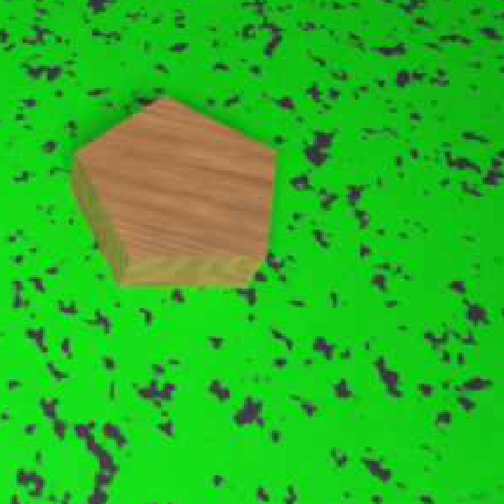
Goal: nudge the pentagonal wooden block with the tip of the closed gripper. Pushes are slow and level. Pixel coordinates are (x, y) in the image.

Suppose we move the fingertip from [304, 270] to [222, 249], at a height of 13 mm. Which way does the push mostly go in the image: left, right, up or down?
left

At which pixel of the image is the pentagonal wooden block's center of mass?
[174, 196]

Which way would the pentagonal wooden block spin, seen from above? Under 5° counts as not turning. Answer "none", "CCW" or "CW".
CW
